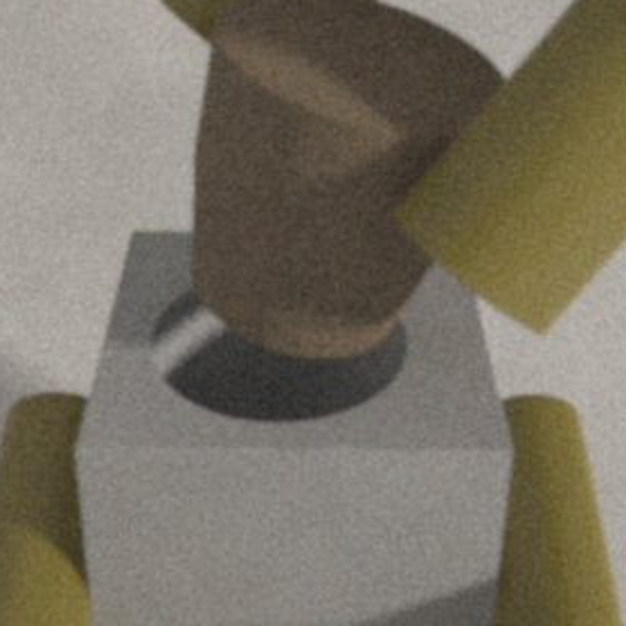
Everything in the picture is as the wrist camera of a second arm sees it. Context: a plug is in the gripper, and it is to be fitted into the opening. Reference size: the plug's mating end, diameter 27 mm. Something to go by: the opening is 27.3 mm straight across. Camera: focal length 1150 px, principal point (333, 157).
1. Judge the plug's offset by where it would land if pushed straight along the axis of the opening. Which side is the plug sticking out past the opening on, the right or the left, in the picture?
right
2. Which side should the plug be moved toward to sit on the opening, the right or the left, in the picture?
left
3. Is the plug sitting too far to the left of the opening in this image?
No
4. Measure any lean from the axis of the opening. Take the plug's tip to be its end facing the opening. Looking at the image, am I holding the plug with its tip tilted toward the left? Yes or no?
Yes
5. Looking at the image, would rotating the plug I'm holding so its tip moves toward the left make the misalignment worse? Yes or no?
Yes
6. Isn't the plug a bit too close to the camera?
No
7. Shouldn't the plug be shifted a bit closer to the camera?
Yes
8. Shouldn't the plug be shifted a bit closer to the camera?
Yes
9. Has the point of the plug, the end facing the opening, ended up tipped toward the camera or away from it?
Away from it
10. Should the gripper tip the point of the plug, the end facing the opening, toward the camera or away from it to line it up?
Toward the camera
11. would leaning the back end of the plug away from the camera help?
yes
